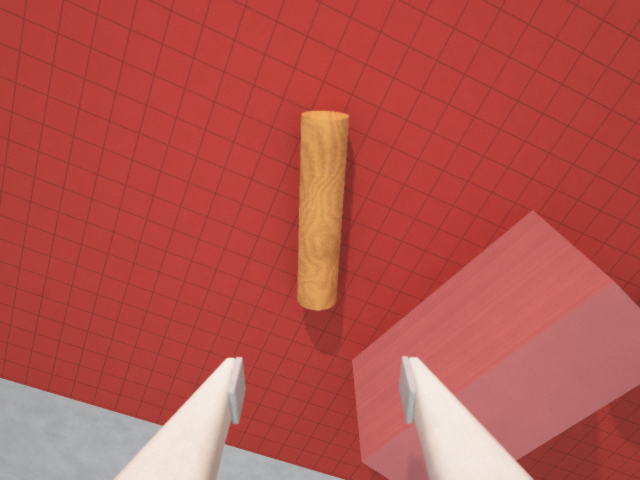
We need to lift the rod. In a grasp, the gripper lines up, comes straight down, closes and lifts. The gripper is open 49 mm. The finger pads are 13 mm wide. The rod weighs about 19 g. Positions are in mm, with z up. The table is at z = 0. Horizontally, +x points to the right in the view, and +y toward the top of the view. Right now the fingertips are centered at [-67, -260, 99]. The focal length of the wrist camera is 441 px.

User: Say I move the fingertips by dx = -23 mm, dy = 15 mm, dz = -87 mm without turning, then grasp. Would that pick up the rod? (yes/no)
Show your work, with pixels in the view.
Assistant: Open fingertips: [222, 219] and [325, 219]
Their height above the table: 12 mm
Way in: a finger hits the rod at [326, 213].
Answer: no

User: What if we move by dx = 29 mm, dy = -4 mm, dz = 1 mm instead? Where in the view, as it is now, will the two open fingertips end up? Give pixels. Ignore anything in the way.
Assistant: [335, 384] and [489, 384]

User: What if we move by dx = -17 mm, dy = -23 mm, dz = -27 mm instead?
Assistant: [216, 367] and [341, 367]
